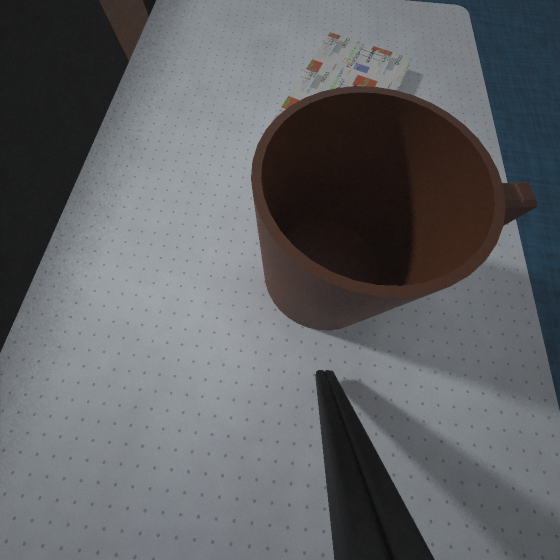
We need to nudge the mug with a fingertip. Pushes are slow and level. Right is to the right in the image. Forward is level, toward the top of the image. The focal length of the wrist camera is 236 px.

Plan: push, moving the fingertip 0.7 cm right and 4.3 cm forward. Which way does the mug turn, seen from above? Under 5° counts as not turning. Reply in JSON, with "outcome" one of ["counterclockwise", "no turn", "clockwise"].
{"outcome": "no turn"}

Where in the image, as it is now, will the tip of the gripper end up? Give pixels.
(330, 303)

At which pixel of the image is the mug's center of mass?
(346, 246)

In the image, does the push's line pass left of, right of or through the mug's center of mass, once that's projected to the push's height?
Through it

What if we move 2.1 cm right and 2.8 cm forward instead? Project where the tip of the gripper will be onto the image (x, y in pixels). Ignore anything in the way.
(354, 327)

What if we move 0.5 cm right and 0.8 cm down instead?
(329, 372)

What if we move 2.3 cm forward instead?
(322, 335)

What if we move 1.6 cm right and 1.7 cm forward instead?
(348, 345)
